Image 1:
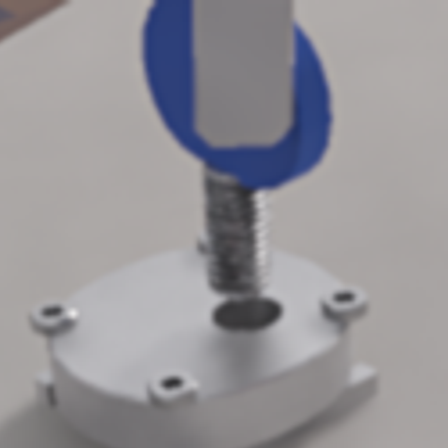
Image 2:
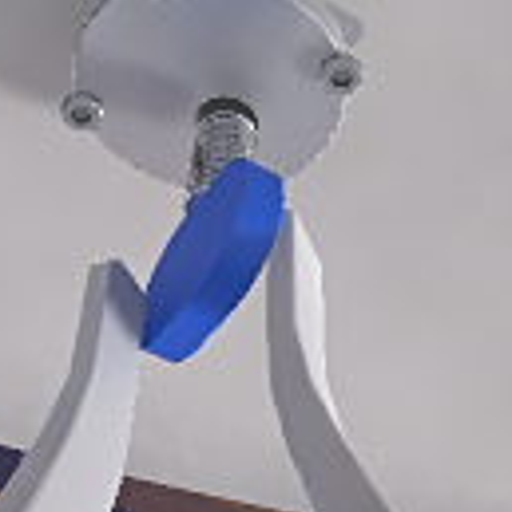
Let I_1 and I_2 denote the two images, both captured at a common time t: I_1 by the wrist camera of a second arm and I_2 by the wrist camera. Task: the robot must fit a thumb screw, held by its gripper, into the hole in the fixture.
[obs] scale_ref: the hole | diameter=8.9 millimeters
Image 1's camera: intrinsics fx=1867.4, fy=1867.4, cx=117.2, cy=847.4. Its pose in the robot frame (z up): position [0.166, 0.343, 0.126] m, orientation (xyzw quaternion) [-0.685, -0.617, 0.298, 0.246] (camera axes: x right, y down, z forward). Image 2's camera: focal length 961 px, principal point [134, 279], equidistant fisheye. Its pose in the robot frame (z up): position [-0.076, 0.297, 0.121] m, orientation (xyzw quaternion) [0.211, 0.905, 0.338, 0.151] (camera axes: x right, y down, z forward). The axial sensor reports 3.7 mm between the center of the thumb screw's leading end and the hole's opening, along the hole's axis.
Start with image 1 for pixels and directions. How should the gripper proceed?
Tilt the thumb screw's back end 2° to the left and 4° further from the camera, pivoting on its tip. Move the thumb screw 1 mm to the right and 1 mm nearer to the camera. Then guide it straight in.
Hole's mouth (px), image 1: [247, 313]
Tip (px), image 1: [238, 282]
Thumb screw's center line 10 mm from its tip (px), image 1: [237, 206]
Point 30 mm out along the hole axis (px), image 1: [231, 66]
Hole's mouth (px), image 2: [225, 124]
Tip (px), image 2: [227, 133]
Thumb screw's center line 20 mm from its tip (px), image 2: [210, 235]
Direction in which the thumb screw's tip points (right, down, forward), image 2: [0.17, -0.72, 0.68]
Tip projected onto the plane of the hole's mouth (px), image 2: [228, 118]
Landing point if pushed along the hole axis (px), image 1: [240, 310]
